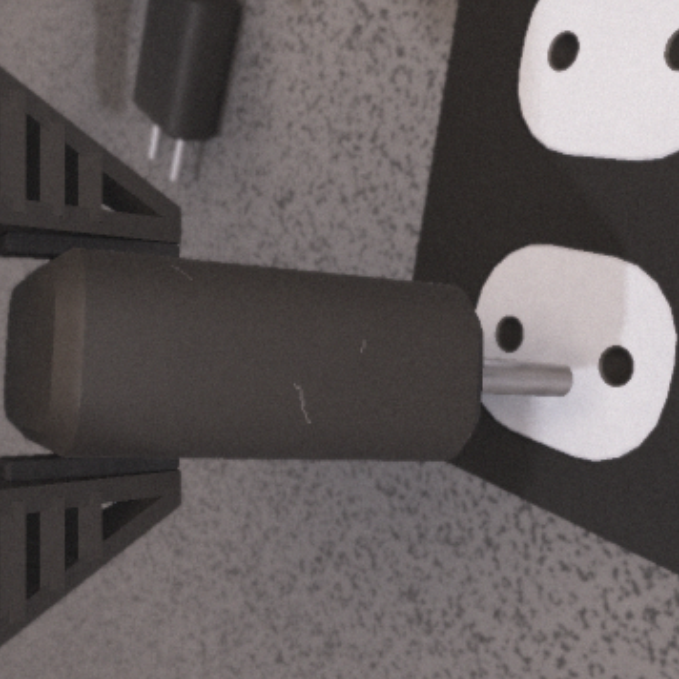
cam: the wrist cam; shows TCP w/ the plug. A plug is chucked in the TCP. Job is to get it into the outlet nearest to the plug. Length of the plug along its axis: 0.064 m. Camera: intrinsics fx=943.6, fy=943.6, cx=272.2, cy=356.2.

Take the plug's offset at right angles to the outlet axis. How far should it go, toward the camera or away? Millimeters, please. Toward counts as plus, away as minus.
-0.6 mm
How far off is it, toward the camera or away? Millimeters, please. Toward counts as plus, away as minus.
+0.6 mm
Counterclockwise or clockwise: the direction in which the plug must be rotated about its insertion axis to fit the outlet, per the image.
clockwise
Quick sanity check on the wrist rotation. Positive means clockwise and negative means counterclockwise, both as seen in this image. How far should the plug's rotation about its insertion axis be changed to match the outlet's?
14°
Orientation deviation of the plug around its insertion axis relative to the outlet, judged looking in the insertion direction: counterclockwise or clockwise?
counterclockwise
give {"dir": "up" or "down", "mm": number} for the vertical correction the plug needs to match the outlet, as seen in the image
{"dir": "up", "mm": 4.0}
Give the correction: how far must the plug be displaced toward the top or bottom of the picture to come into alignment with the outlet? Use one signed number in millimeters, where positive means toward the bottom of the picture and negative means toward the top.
-4.0 mm
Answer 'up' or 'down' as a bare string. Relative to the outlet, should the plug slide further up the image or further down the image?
up
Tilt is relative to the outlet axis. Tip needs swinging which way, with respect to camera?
Away from the camera.
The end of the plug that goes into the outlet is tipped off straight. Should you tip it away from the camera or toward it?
away
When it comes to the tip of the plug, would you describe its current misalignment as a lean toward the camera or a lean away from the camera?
Toward
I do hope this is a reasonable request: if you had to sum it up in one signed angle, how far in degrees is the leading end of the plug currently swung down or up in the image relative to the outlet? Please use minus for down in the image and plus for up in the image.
-3°
